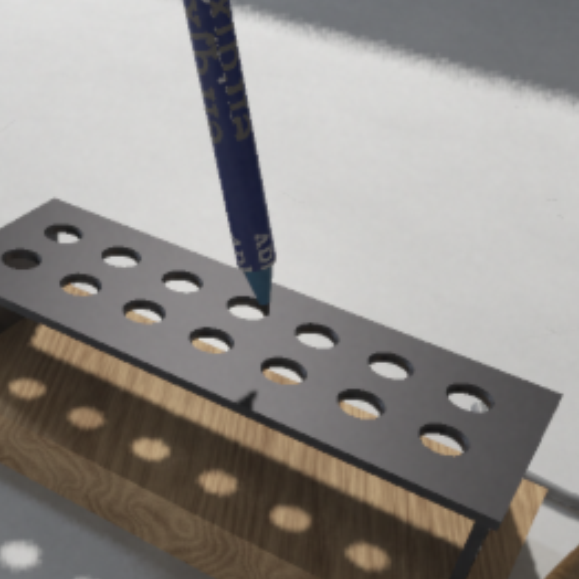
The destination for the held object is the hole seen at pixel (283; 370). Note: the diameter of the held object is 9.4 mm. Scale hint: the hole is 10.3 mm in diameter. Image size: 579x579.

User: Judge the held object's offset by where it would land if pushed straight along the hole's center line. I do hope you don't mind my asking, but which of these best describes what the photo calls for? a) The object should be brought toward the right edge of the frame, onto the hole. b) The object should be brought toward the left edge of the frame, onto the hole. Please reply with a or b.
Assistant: a
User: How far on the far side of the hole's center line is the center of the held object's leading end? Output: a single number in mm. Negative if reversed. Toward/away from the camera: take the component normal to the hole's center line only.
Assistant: +3
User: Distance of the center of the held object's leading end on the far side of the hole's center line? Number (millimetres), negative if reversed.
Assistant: +3
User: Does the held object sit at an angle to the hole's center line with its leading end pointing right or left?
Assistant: right
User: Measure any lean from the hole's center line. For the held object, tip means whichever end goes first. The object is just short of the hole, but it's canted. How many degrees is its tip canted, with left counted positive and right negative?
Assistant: -20°
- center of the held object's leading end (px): (267, 314)
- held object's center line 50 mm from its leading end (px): (229, 120)
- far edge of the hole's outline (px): (286, 359)
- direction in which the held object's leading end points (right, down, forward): [0.26, 0.82, 0.51]
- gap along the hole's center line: 13 mm
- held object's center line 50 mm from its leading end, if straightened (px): (310, 119)
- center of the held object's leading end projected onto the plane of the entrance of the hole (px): (257, 357)
